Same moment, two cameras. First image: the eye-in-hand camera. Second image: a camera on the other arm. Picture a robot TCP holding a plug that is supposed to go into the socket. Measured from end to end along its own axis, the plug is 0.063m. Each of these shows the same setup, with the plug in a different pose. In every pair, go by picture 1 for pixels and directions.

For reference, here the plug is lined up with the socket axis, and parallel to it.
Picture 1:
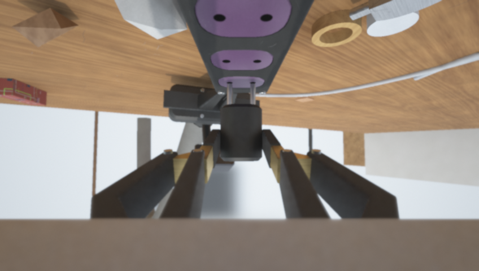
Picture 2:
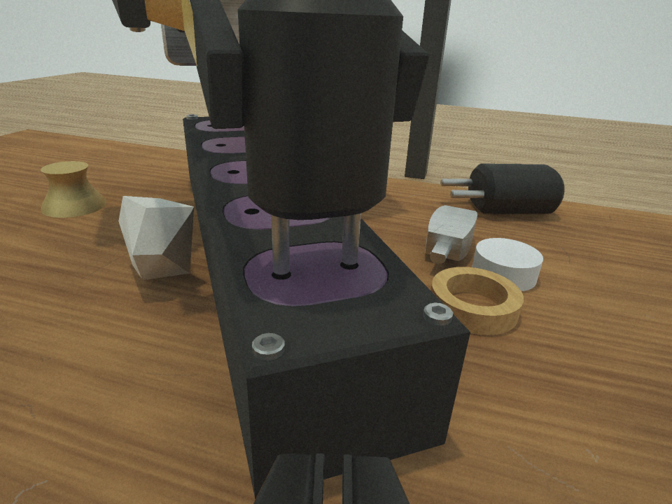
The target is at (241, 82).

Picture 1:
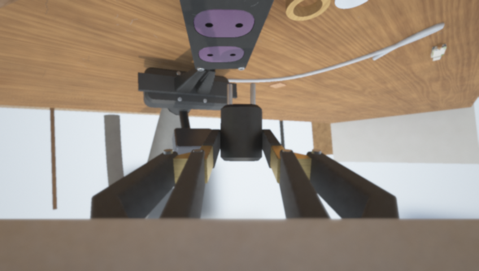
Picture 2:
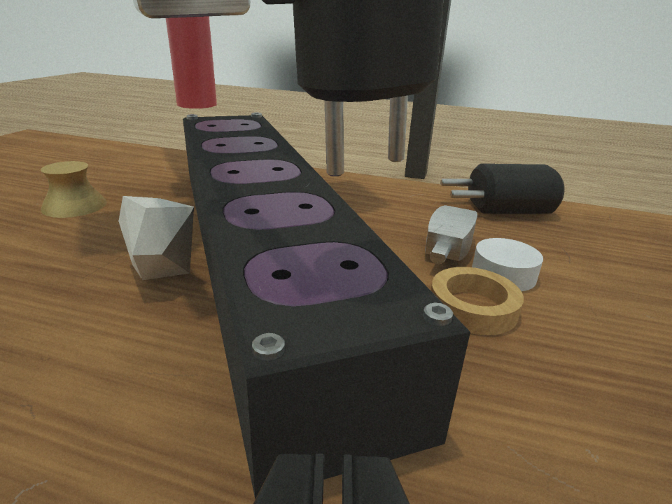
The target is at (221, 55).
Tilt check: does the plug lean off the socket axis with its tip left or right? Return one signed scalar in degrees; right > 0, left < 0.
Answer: +4
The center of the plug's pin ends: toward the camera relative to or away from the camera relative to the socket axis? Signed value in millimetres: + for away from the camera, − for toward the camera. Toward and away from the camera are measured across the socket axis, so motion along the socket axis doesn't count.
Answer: -2
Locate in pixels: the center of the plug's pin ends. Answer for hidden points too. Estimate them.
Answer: (241, 83)
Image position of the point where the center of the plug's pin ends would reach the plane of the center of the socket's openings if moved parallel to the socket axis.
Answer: (239, 52)
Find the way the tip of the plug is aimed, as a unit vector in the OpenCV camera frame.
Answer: [0.00, -1.00, 0.05]
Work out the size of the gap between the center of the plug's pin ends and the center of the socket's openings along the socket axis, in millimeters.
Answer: 26

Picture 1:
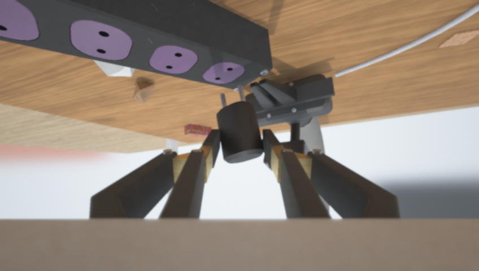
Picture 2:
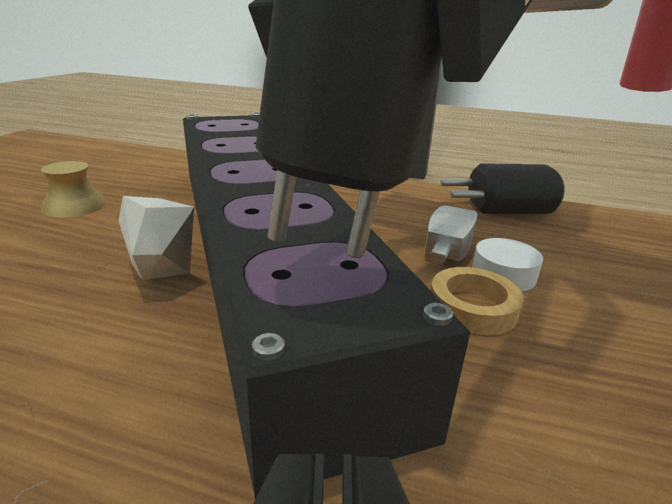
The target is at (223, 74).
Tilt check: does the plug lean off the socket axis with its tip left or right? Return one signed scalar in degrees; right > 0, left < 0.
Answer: -5
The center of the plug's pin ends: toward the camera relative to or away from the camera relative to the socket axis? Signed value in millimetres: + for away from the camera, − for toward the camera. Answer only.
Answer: +7
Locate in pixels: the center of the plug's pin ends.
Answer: (230, 89)
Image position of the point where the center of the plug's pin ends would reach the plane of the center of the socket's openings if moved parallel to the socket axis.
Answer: (229, 77)
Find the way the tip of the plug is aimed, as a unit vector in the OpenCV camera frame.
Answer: [-0.18, -0.93, 0.31]
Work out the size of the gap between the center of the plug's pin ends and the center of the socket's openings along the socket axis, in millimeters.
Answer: 11

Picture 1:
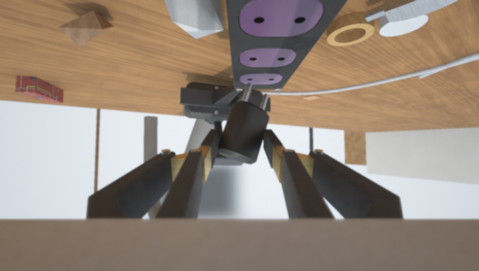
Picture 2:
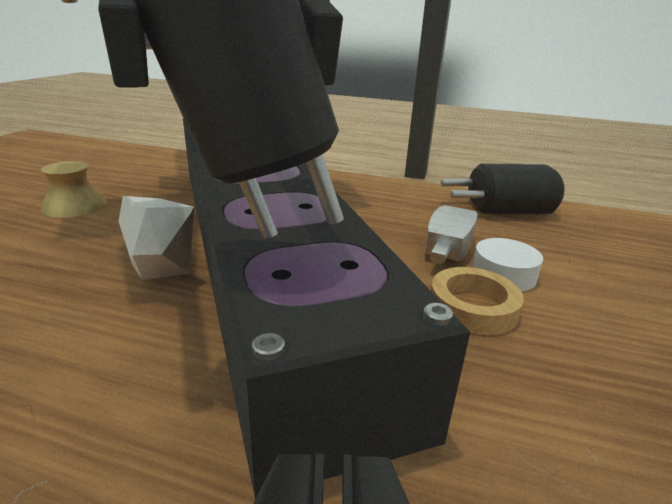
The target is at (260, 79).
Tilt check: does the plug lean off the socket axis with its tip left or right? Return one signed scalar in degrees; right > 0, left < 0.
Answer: +17
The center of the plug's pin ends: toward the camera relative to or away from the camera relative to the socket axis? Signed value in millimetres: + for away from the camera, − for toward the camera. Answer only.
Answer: -5
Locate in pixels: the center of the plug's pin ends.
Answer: (258, 89)
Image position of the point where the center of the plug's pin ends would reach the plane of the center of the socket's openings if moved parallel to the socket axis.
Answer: (258, 77)
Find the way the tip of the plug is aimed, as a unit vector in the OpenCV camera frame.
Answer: [0.30, -0.93, 0.22]
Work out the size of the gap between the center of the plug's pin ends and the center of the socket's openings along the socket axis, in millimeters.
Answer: 10

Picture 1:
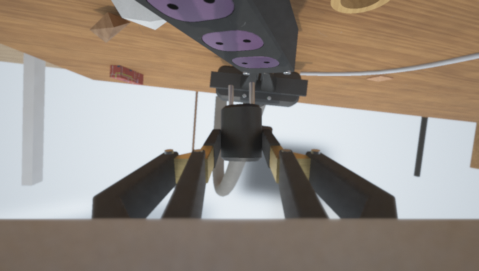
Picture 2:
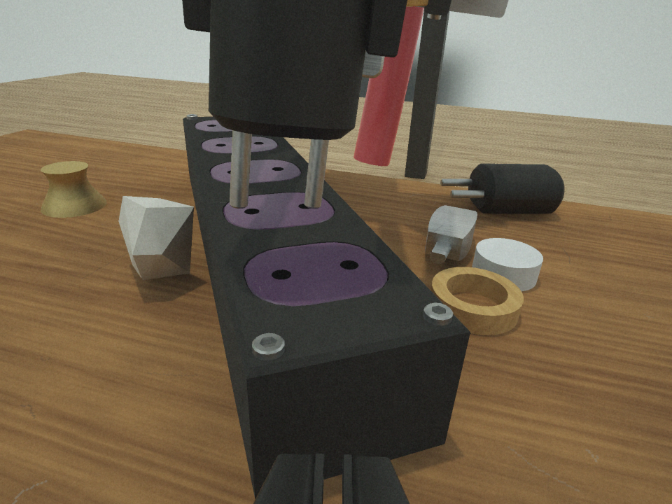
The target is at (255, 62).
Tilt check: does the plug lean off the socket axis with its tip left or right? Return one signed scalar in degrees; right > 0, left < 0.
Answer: -5
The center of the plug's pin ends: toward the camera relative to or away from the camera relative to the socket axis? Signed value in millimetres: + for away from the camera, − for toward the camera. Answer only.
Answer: 0
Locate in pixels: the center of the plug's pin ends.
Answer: (241, 83)
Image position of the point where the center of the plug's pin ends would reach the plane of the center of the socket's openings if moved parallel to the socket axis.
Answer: (242, 62)
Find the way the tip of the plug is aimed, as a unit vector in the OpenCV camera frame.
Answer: [0.00, -1.00, 0.05]
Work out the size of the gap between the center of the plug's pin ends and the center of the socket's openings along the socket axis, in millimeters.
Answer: 18

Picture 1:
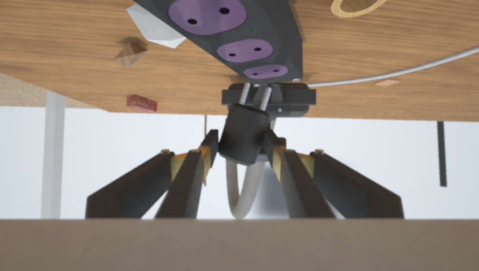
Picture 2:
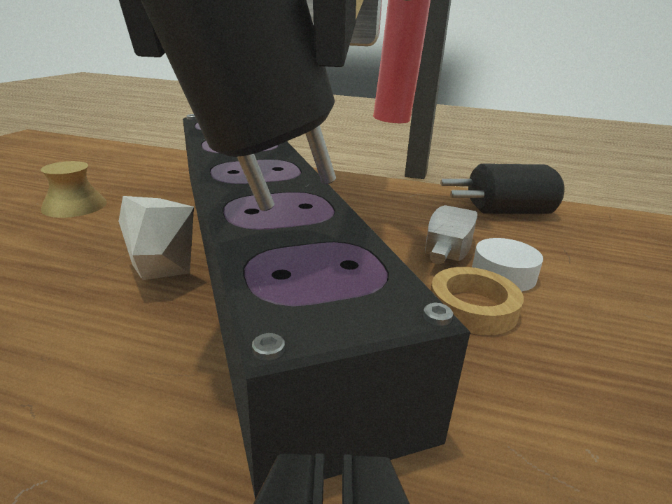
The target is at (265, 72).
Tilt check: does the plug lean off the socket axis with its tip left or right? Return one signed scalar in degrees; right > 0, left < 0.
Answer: +18
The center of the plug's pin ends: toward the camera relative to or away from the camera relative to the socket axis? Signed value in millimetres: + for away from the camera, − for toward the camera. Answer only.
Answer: -15
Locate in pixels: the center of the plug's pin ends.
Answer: (258, 85)
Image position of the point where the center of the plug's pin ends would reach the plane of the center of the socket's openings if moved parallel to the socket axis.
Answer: (258, 66)
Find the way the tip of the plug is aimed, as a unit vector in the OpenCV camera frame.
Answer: [0.30, -0.95, -0.09]
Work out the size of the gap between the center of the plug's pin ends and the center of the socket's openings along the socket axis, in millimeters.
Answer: 15
